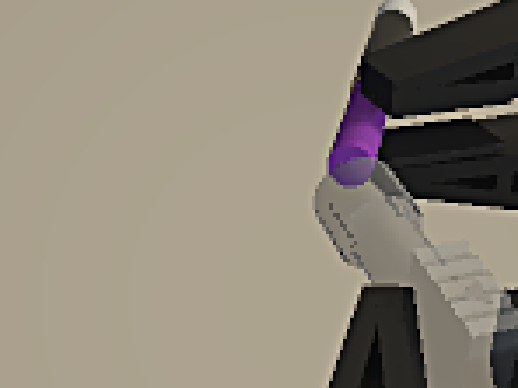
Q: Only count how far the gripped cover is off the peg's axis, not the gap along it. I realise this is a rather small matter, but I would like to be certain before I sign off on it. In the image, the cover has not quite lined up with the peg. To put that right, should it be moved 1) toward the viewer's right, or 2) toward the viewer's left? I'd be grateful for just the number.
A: 2
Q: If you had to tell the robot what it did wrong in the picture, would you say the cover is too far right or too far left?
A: I'd say it's too far right.
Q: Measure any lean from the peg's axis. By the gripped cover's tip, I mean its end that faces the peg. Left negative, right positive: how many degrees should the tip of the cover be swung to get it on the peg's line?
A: 31°
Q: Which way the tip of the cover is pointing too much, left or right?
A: It points too much to the left.
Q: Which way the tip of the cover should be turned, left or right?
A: It should be turned to the right.
